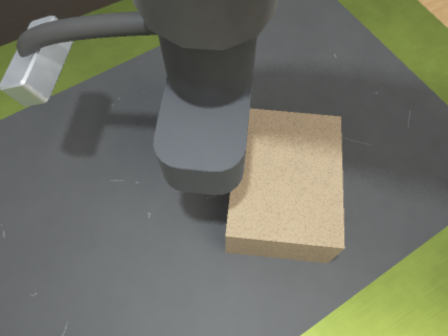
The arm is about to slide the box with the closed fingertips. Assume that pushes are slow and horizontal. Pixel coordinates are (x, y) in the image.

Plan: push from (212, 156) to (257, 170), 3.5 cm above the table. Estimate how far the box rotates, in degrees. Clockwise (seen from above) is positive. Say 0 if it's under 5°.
0
